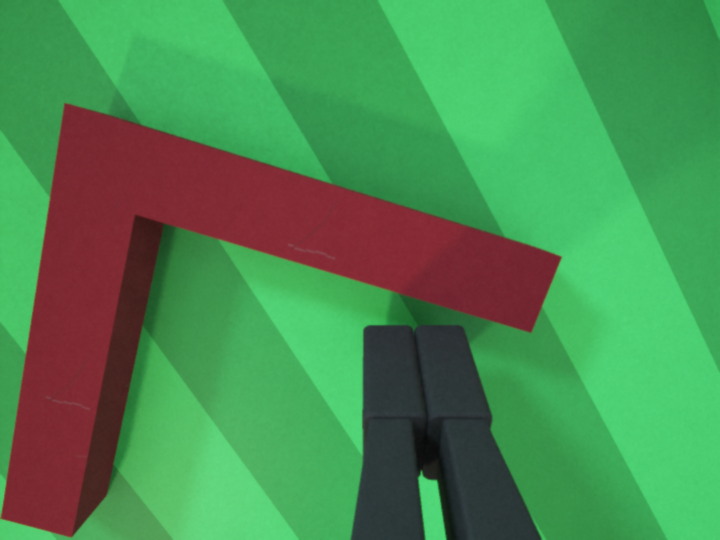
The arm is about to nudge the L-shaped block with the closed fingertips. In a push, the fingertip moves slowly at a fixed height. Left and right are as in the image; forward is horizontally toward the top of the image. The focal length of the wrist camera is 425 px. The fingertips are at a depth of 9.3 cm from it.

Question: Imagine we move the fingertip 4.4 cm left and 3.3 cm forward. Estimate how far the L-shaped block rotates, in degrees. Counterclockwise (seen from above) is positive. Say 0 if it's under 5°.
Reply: 19

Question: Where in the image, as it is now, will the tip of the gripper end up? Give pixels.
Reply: [202, 202]

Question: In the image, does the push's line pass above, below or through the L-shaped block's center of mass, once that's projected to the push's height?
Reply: Above it

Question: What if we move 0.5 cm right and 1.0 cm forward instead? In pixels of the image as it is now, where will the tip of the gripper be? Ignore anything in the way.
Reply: [434, 314]

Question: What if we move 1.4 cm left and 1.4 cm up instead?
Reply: [343, 384]

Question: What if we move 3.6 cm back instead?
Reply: [407, 497]
